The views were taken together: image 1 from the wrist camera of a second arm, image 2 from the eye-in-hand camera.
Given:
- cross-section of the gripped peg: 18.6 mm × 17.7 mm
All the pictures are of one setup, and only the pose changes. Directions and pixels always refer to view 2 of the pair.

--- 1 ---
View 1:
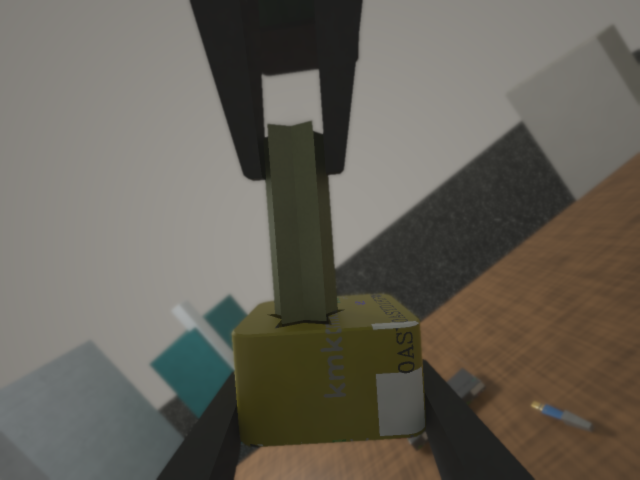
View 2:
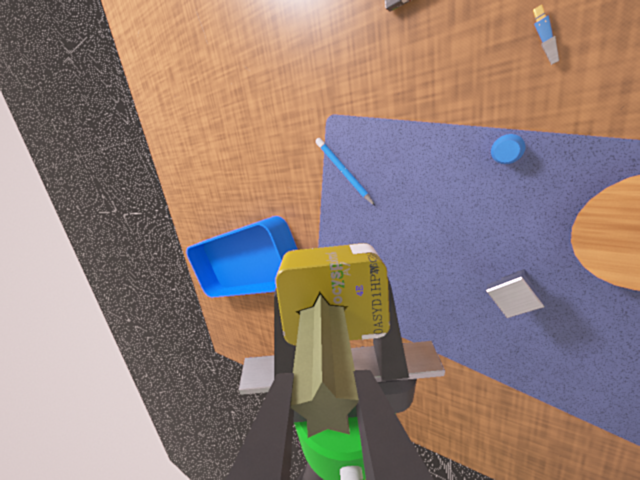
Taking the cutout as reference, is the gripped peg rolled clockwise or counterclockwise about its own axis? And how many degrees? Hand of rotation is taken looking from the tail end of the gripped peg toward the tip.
0°
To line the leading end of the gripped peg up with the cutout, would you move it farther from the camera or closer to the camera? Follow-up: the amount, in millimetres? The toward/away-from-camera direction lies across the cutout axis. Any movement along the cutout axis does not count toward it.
Farther, 0.7 mm
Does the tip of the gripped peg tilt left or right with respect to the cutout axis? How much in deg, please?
0°
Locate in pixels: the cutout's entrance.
(322, 316)

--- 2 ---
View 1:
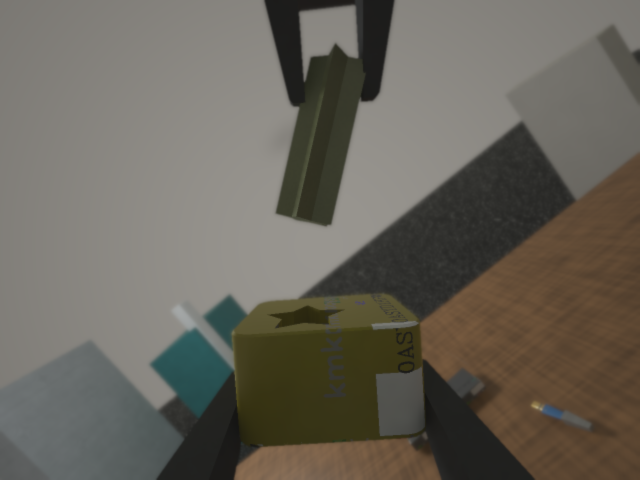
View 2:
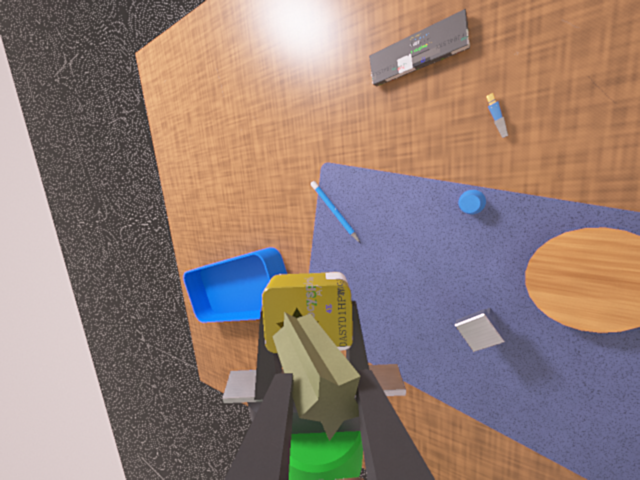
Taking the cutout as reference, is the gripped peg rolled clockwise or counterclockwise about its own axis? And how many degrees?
Counterclockwise, 23°
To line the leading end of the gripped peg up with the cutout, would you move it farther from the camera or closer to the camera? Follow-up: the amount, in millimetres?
Farther, 11.7 mm
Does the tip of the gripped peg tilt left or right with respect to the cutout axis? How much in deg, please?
Left, 16°
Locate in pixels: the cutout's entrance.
(297, 329)

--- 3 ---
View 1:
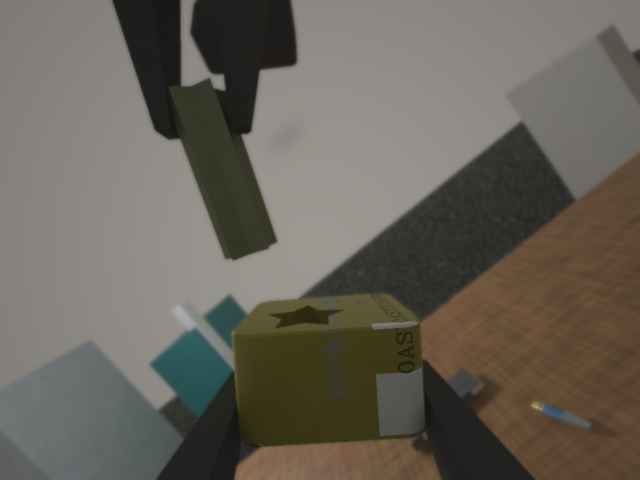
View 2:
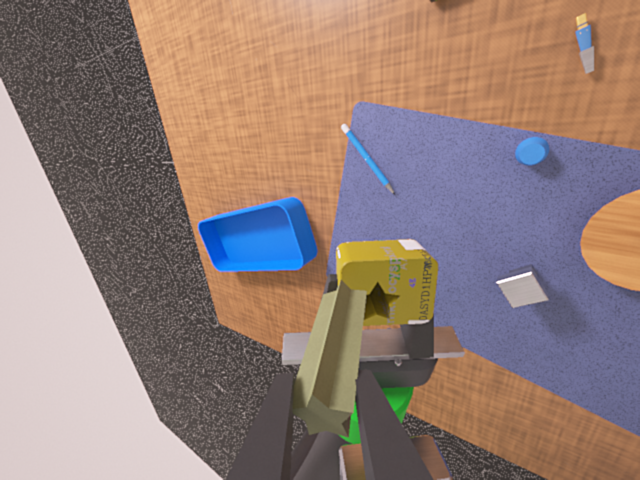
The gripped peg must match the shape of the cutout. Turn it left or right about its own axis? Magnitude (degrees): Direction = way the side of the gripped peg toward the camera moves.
Right, 12°
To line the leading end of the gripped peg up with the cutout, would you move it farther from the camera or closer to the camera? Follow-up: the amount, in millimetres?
Farther, 18.5 mm
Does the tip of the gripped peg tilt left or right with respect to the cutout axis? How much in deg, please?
Right, 15°
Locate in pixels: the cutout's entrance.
(377, 303)

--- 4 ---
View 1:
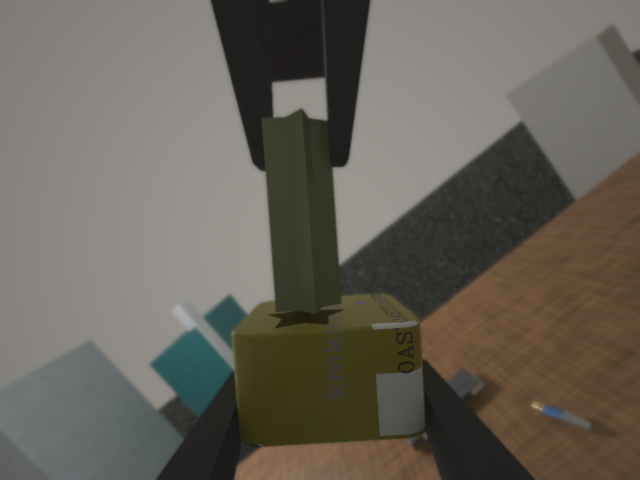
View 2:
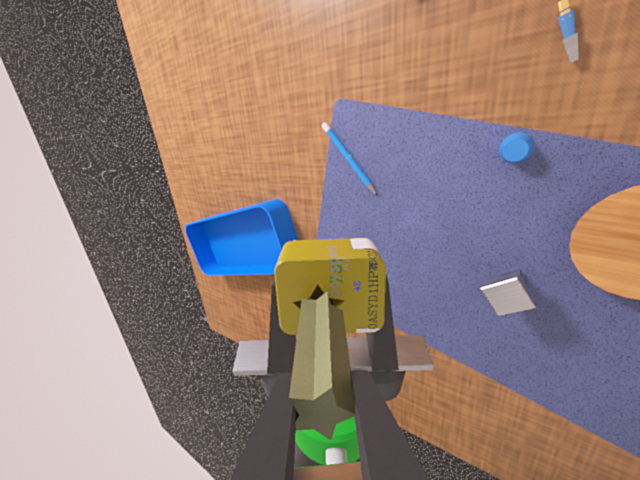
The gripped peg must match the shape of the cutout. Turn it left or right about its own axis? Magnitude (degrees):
Left, 20°
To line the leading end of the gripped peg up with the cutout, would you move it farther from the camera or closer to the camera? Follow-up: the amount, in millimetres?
Farther, 0.8 mm
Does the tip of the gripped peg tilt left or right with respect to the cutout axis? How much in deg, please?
0°
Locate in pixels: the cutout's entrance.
(318, 308)
